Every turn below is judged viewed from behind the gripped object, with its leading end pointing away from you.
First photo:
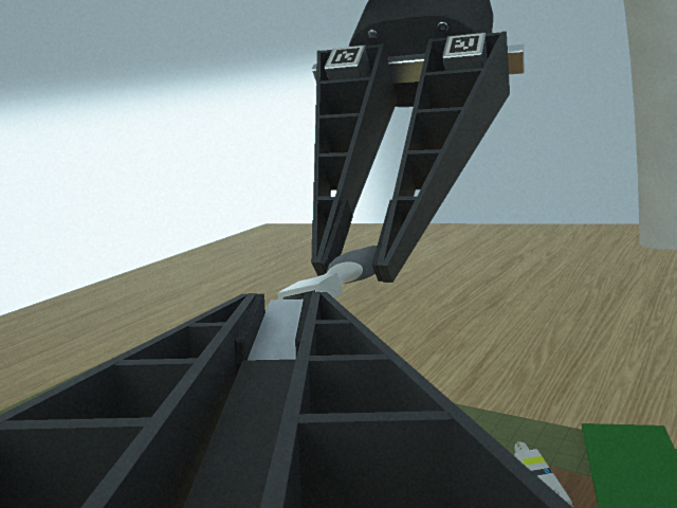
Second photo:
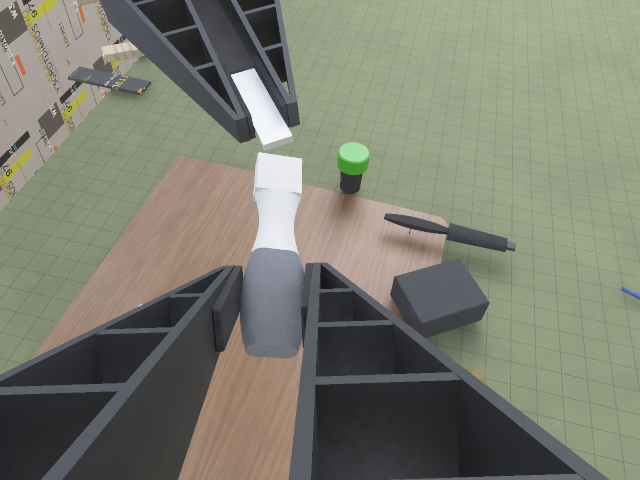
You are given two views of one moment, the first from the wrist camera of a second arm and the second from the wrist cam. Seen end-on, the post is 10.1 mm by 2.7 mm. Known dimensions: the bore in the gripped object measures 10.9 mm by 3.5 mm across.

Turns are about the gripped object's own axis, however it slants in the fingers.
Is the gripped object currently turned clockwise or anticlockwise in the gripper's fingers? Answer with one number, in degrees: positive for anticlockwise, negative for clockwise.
-15
